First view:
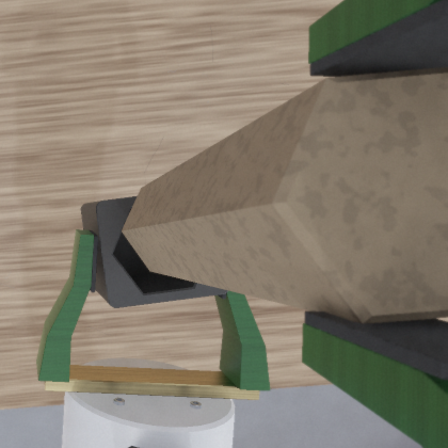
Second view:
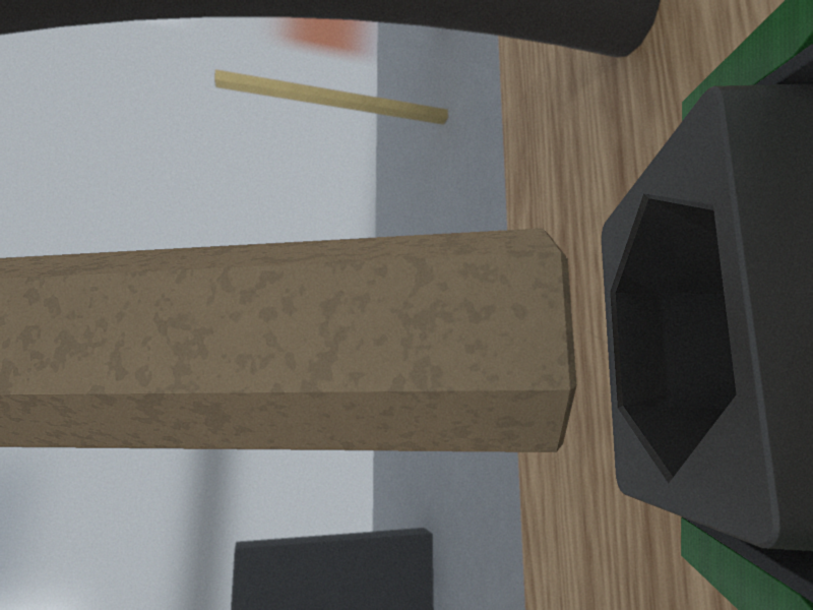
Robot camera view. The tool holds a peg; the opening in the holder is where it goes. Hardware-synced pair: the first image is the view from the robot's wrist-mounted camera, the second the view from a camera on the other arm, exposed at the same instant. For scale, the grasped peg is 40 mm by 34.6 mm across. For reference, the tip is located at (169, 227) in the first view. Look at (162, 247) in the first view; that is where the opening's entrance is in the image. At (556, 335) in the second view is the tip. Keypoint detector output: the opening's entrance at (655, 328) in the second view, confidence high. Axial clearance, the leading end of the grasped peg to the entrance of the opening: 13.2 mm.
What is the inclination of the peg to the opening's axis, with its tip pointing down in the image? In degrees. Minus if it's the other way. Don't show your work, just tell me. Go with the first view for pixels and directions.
3
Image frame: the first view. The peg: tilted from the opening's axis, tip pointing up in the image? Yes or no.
no
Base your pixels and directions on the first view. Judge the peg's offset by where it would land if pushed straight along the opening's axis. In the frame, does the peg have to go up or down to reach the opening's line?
It has to go down in the frame.
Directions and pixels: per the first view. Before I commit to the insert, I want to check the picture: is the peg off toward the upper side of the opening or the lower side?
It's off toward the upper side in the picture.
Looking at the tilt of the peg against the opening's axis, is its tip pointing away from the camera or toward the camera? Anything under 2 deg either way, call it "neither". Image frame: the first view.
away
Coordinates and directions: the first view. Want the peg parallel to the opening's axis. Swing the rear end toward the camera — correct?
no
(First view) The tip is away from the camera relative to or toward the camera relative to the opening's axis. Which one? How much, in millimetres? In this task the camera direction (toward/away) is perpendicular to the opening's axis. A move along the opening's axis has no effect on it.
2 mm toward
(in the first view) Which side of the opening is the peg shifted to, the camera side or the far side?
The camera side, 2 mm.
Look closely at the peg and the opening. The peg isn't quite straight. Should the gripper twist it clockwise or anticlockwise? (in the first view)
anticlockwise
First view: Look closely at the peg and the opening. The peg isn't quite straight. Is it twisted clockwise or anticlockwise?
clockwise
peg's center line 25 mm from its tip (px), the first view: (185, 224)
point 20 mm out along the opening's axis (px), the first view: (176, 250)
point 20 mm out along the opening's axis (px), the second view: (524, 325)
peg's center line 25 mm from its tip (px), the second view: (415, 338)
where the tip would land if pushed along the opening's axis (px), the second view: (633, 336)
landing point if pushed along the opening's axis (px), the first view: (160, 226)
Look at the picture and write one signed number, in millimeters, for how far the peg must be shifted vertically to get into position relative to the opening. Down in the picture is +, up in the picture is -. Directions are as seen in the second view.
-1 mm
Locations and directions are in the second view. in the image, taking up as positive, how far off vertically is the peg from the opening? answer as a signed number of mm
-1 mm
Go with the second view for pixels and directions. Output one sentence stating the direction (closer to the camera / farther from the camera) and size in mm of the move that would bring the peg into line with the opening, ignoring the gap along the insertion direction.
Move it 9 mm closer to the camera.
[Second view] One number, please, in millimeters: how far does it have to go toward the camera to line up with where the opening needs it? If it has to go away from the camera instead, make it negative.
+9 mm
